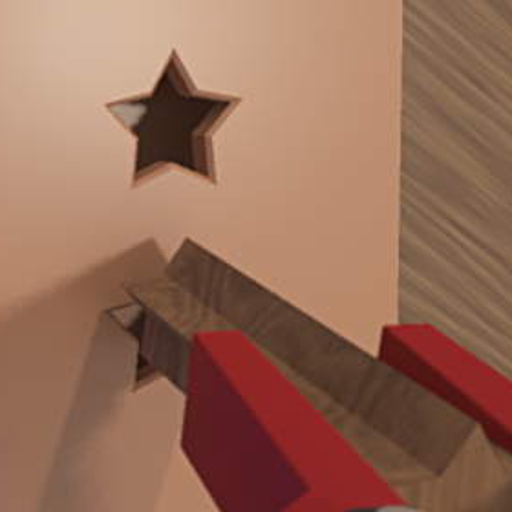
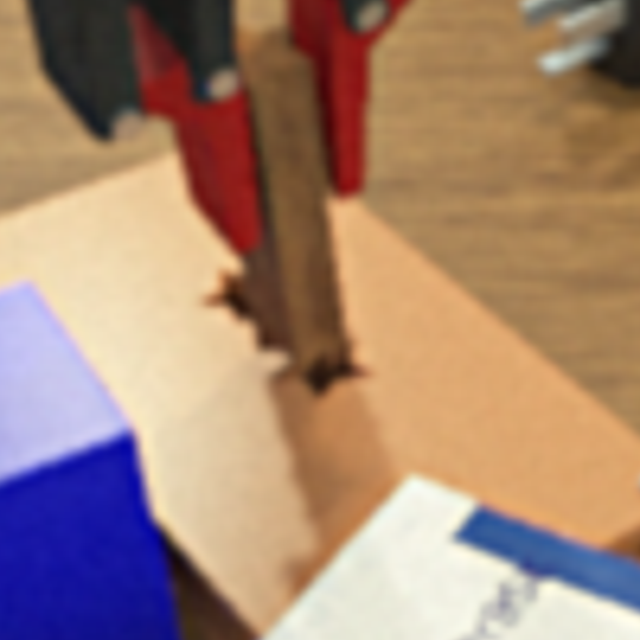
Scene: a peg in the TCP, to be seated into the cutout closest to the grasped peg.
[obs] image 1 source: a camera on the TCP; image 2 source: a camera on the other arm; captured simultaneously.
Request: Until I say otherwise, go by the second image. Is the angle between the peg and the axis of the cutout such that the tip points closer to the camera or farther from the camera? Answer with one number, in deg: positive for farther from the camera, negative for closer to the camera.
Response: 10.0

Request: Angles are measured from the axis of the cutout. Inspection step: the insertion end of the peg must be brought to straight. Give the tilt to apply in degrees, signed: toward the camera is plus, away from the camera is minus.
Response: 10.0°

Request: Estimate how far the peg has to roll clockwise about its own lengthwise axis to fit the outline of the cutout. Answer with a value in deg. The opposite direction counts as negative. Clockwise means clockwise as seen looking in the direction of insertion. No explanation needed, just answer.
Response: 0.0

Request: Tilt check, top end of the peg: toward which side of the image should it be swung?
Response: Right

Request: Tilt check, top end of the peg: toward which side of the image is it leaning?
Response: Left

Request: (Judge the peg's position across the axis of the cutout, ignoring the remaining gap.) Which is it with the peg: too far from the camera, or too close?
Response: Too far from the camera, 3 mm.
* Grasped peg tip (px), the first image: (182, 301)
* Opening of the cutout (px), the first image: (174, 329)
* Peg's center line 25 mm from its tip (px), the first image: (265, 364)
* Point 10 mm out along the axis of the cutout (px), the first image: (211, 341)
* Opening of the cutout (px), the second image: (322, 365)
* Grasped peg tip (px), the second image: (304, 338)
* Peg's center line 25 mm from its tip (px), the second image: (287, 238)
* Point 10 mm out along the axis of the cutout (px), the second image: (317, 320)
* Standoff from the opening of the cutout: 4 mm
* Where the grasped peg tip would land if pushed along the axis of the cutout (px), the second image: (306, 354)
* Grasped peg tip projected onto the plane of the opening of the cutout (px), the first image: (168, 297)
